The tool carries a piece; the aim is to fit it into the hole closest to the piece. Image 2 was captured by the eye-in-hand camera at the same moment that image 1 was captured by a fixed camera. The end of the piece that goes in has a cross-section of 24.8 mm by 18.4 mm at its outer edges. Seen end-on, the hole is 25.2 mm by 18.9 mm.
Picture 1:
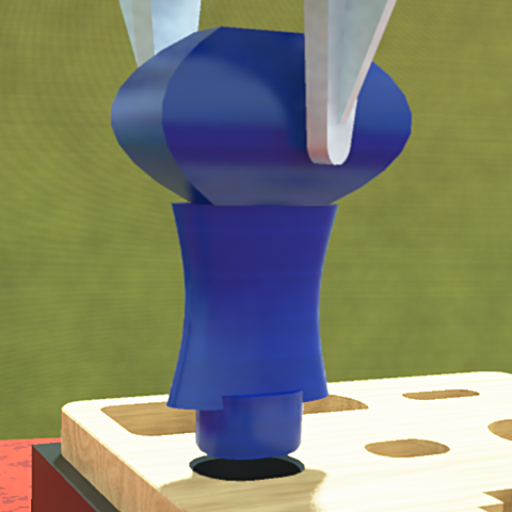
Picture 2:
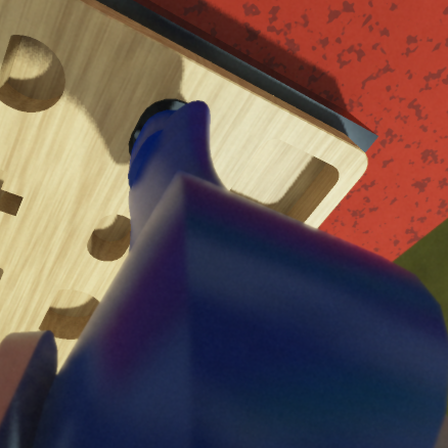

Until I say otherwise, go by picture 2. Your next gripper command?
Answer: It's lined up and straight, so slide it straight in.
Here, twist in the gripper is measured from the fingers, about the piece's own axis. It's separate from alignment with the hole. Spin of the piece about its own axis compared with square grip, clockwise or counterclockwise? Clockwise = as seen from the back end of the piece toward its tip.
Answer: Clockwise
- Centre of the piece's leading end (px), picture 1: [248, 446]
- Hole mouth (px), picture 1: [247, 465]
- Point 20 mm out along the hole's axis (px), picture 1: [250, 379]
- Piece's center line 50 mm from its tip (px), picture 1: [256, 225]
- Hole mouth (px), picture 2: [166, 139]
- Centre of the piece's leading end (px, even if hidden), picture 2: [166, 146]
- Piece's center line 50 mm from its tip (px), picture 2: [171, 270]
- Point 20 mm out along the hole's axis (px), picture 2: [167, 172]
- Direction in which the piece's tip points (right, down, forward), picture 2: [-0.08, -0.46, 0.88]
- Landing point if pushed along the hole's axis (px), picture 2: [166, 139]
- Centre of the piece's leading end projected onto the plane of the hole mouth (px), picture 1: [247, 465]
